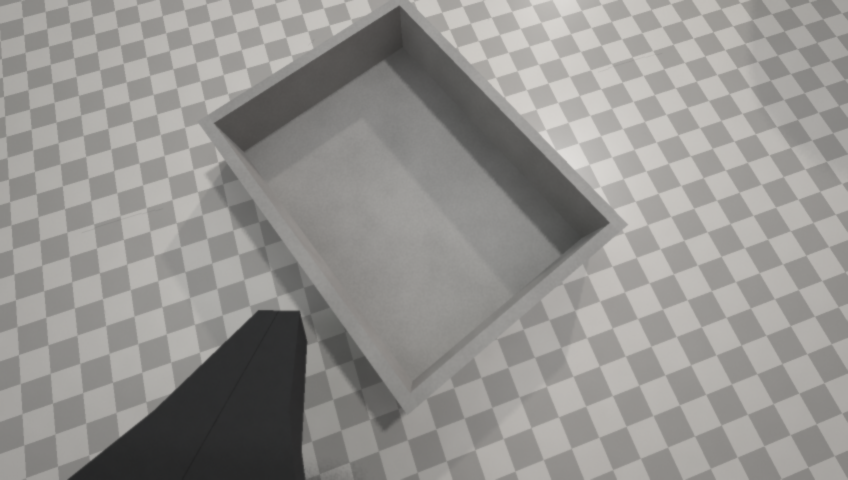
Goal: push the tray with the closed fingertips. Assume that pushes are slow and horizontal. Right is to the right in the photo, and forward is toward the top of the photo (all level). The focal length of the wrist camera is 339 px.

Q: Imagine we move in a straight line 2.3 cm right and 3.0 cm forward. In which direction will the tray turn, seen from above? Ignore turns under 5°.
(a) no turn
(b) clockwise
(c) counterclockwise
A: a
